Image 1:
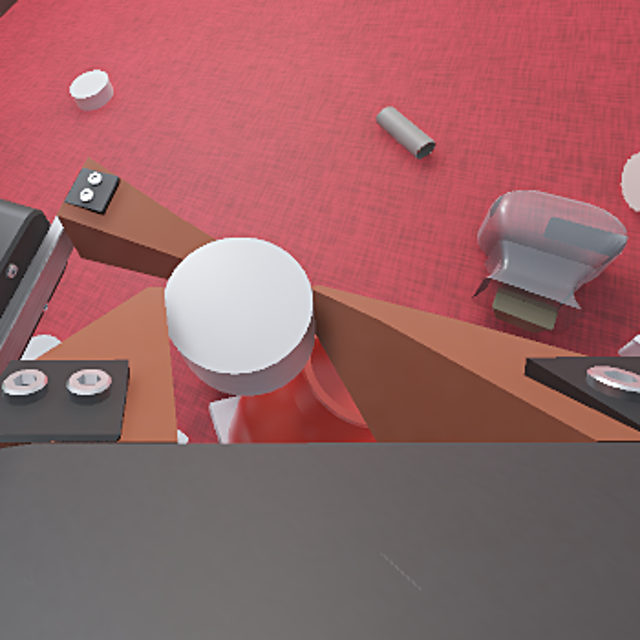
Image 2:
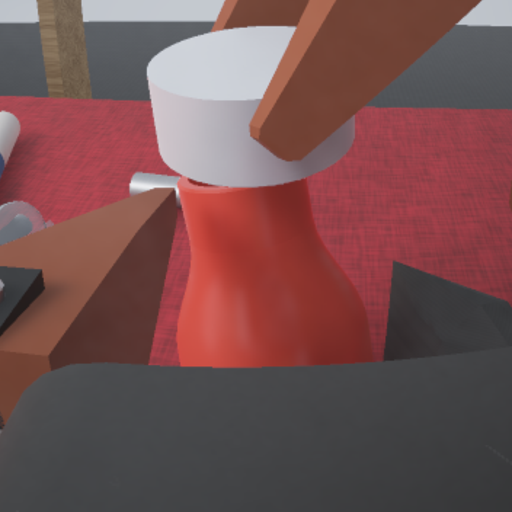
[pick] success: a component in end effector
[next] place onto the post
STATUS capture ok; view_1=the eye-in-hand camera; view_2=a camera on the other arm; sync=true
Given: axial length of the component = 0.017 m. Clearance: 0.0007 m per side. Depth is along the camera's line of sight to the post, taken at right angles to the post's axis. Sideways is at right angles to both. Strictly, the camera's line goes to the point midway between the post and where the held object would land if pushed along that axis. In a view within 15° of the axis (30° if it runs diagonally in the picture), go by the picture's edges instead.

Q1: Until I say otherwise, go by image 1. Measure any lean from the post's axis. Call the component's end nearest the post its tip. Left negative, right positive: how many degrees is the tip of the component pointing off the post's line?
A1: 13°
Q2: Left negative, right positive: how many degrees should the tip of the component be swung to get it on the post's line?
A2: -13°
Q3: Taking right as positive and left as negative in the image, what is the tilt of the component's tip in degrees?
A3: 13°
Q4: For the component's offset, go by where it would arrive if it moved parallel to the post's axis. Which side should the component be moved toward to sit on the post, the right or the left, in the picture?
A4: right
